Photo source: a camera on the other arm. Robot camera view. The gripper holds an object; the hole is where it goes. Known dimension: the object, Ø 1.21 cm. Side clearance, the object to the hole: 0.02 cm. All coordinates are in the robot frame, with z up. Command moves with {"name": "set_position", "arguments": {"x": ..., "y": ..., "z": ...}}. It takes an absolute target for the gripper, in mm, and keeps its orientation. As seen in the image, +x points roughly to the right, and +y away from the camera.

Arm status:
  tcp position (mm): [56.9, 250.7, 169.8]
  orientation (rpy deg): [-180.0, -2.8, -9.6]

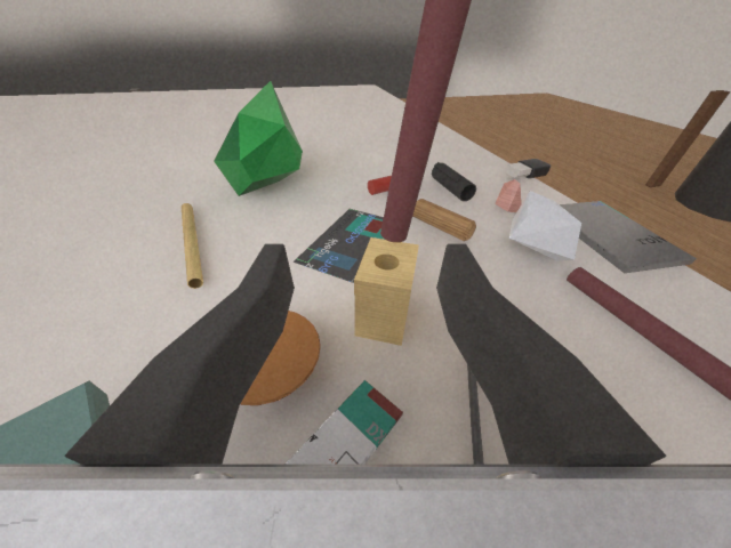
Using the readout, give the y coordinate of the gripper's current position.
250.7

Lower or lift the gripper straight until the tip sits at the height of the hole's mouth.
{"name": "set_position", "arguments": {"x": 56.9, "y": 250.7, "z": 153.6}}
